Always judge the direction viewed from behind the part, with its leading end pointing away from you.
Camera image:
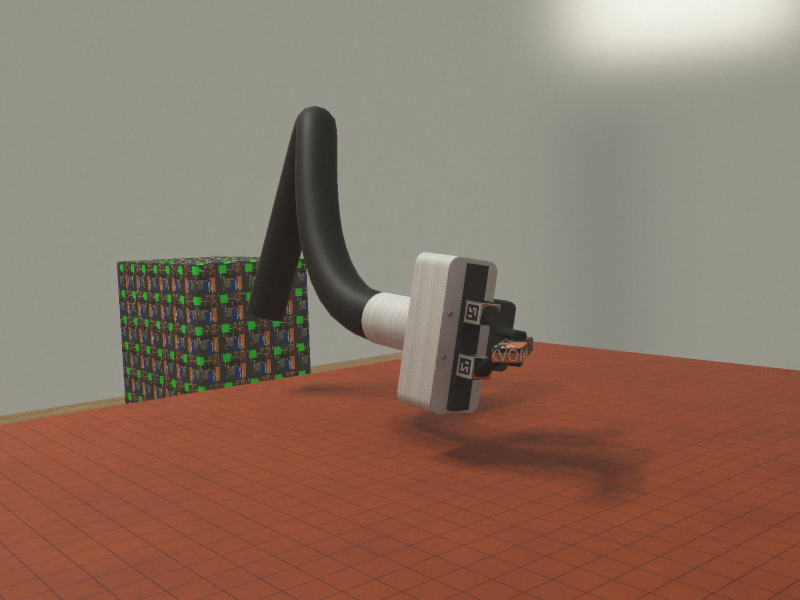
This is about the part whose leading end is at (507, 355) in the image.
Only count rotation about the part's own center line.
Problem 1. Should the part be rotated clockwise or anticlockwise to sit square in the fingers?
anticlockwise
